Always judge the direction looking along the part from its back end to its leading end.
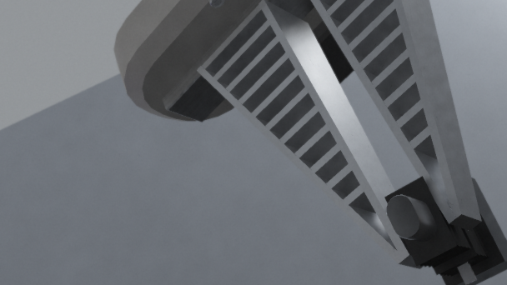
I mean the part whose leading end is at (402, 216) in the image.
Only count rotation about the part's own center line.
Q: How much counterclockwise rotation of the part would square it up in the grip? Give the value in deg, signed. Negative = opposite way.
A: -8.5
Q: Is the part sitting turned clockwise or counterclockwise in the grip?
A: counterclockwise
